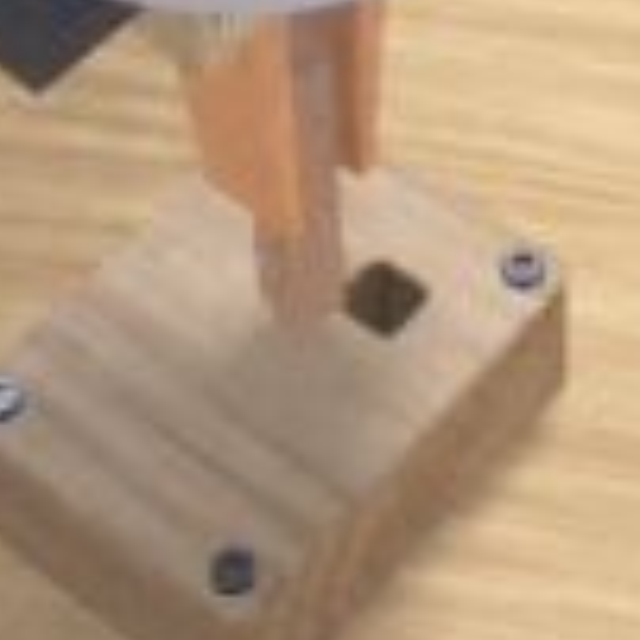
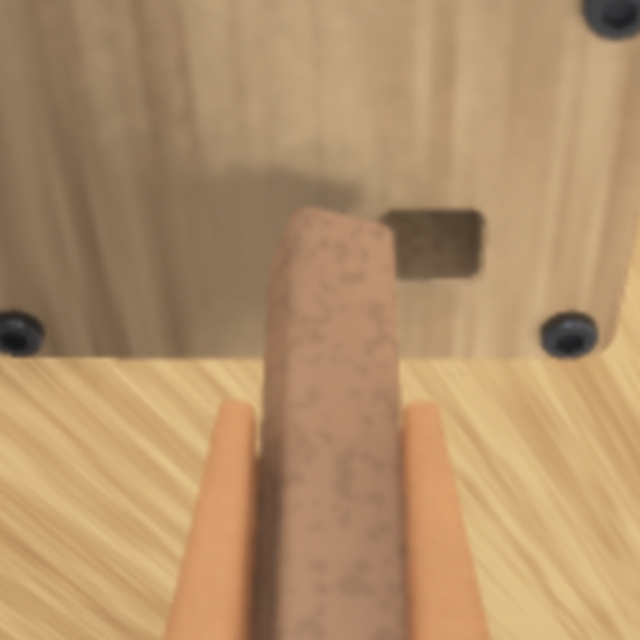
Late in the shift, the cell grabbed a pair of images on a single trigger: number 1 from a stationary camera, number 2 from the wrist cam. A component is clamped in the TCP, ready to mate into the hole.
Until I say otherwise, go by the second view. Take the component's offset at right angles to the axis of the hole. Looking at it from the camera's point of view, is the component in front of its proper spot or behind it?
front
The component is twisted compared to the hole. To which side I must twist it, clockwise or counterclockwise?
Counterclockwise
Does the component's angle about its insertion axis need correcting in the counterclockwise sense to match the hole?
Yes.
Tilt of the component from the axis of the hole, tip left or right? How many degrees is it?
1.1° left
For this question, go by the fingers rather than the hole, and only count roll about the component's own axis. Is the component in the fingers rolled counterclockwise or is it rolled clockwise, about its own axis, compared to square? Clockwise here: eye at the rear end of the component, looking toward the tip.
Clockwise
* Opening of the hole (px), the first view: (383,297)
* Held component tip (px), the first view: (302,292)
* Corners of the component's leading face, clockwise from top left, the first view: (253,283), (316,253), (351,302), (288,333)
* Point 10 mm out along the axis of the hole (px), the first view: (380,251)
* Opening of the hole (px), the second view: (431,248)
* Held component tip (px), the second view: (330,252)
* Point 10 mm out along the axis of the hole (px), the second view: (434,324)
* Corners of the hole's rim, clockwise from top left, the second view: (380,212), (484,211), (478,282), (380,283)
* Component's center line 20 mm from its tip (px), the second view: (329,424)
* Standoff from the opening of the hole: 6.3 mm
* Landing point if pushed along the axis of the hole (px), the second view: (332,205)
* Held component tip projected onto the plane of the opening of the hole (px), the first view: (304,321)
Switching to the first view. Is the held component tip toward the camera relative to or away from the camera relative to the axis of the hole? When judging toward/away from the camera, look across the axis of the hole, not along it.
Toward
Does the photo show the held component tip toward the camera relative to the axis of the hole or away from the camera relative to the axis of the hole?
Toward
